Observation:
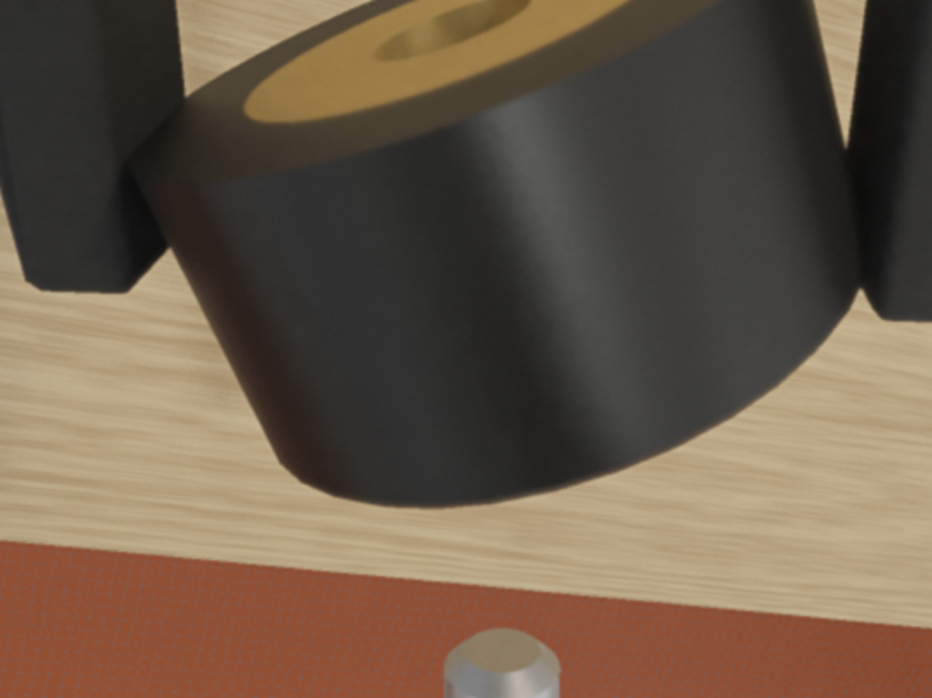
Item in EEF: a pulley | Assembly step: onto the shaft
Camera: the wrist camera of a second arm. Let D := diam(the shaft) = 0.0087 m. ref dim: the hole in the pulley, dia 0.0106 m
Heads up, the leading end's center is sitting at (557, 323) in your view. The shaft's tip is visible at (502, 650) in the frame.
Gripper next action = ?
Swing the pulley's back end 19° right and 8° away from the camera, pivoting on its leading end. Shift the pulley 3.6 mm left and 3.7 mm towards the camera. Then slide it straight on.

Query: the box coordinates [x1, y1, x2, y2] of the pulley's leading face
[273, 184, 868, 517]

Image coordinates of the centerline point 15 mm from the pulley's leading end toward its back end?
(487, 127)

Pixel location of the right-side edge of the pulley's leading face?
(861, 234)

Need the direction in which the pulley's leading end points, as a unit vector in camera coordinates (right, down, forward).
[0.32, 0.84, 0.44]

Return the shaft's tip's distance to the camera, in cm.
9.4 cm

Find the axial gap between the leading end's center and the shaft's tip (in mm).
24.7
